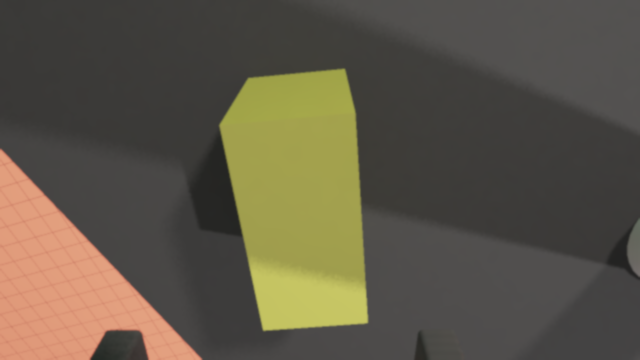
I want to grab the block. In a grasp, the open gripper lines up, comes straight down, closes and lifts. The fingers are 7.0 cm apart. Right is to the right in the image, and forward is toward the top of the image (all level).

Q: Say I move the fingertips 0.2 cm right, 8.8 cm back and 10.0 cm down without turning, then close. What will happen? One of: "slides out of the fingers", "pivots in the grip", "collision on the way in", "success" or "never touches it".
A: never touches it
